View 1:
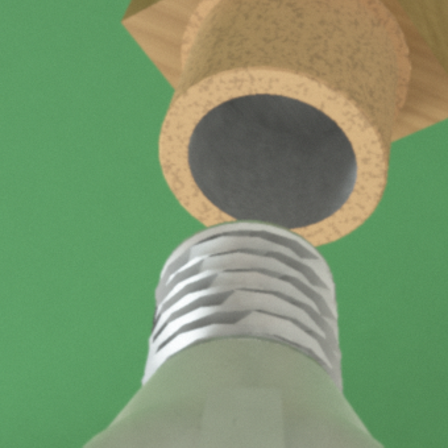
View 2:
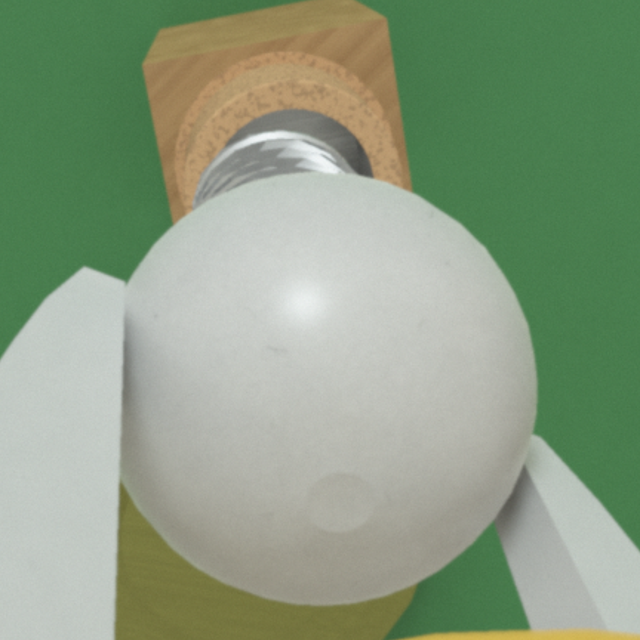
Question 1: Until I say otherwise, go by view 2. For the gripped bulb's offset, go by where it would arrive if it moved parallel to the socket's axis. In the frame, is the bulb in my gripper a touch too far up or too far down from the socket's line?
up
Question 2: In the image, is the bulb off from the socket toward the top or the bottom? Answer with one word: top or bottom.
top
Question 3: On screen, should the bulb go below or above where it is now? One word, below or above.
below
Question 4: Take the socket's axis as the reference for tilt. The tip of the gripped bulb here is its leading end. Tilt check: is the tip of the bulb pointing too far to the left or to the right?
left
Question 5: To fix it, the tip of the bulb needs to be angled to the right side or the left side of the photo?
It needs to be angled to the right side.
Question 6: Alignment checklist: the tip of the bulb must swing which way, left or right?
right
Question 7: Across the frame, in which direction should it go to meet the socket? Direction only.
right
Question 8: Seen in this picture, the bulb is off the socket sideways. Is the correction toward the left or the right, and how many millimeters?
Toward the right, 3.6 mm
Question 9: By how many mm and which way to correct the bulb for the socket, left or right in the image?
3.6 mm right
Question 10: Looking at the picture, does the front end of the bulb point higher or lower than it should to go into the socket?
higher
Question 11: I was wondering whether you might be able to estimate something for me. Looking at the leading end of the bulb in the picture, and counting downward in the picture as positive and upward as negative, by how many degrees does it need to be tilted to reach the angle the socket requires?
+9.3°
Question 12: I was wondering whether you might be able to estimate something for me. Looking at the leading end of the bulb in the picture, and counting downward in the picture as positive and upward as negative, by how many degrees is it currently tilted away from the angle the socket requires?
-9.3°
